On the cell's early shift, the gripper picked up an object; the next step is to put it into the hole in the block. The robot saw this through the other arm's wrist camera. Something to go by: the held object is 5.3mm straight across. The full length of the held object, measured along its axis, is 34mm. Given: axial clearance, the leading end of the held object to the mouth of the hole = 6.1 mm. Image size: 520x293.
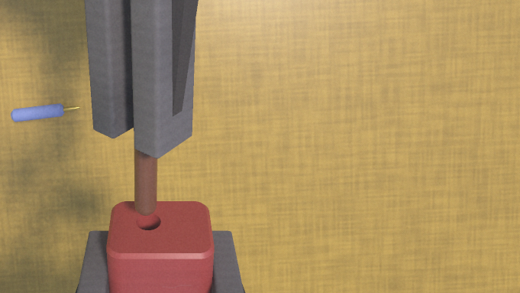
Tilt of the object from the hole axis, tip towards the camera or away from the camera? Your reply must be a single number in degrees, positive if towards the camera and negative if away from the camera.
-1
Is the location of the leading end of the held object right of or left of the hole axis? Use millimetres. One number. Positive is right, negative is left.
-0.6
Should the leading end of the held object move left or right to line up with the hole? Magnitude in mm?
0.6 mm right
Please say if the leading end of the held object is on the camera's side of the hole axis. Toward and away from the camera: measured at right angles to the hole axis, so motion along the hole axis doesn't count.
Yes
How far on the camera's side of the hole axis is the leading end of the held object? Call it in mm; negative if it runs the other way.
3.9
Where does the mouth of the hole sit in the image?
(148, 221)
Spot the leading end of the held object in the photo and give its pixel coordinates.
(145, 212)
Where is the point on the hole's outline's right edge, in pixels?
(160, 221)
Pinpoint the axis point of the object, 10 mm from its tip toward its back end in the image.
(145, 178)
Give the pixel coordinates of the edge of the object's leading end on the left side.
(140, 212)
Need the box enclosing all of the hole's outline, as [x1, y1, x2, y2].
[136, 213, 160, 230]
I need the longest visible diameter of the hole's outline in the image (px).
25
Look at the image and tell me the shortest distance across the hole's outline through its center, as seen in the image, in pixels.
17
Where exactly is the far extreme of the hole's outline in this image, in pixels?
(148, 213)
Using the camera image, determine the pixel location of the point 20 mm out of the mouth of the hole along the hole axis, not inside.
(147, 154)
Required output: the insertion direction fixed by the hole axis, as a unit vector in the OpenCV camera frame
[0.00, 0.91, 0.42]
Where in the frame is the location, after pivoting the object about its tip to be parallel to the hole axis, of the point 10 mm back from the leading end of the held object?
(145, 178)
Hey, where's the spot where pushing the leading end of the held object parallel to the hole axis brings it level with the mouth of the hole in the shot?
(146, 232)
